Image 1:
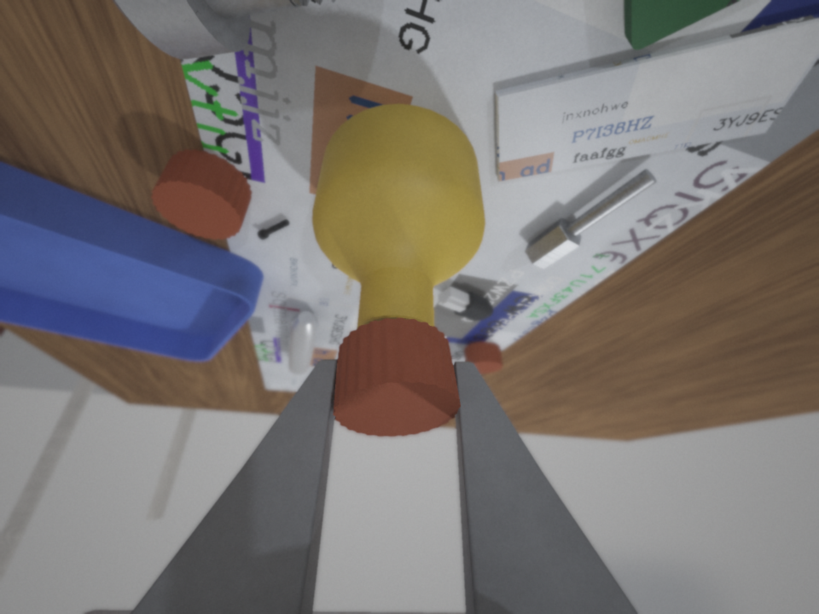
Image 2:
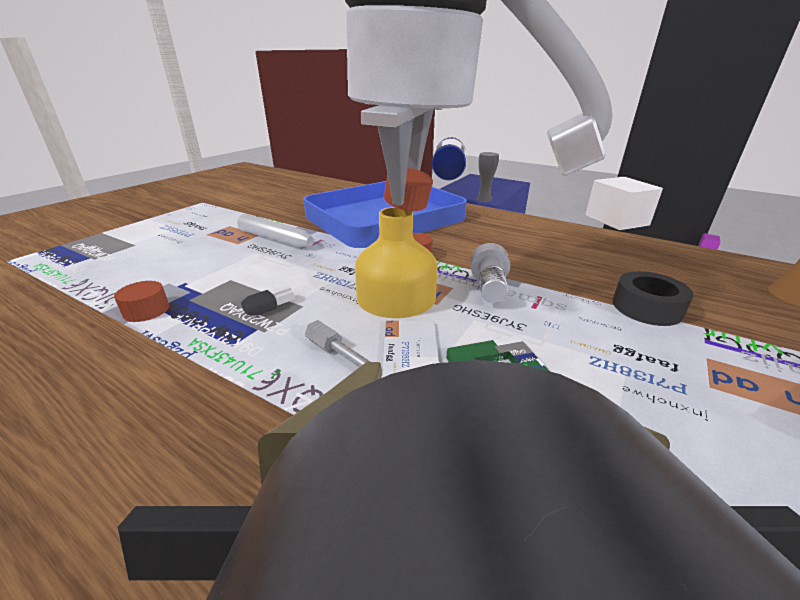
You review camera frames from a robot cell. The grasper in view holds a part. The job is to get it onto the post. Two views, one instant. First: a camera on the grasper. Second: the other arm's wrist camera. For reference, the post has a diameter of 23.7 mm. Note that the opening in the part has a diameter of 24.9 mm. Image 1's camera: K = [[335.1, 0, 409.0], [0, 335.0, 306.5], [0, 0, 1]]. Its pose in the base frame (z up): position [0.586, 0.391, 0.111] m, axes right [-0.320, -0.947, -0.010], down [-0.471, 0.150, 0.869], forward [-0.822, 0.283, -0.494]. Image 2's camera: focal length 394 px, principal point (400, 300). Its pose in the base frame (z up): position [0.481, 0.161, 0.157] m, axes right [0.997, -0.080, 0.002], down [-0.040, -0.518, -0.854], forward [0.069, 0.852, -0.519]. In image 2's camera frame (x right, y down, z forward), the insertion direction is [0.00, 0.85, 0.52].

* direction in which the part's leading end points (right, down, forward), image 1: [-0.07, -0.75, 0.66]

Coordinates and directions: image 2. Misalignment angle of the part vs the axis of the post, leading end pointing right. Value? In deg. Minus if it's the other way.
-10.4

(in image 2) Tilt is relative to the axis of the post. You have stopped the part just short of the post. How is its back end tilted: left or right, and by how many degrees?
Right, 10.4°

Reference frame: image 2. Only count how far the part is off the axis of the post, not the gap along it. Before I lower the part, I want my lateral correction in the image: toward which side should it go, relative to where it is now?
The left.

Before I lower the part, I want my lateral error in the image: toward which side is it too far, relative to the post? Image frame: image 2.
The right.
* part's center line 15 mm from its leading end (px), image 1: (397, 404)
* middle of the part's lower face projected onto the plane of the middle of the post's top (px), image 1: (395, 324)
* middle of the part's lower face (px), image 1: (394, 353)
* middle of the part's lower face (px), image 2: (405, 200)
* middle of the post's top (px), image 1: (395, 334)

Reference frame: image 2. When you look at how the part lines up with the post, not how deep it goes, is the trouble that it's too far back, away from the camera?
No

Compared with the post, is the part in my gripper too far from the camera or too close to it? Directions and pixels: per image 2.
It's too close to the camera.

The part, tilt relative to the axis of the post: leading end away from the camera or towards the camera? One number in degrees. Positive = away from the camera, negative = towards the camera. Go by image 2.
7.7
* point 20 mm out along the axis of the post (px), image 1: (393, 401)
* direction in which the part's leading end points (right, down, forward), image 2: [-0.18, 0.76, 0.62]
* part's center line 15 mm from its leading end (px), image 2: (409, 179)
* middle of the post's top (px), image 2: (395, 212)
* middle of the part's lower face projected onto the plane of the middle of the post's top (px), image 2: (405, 213)
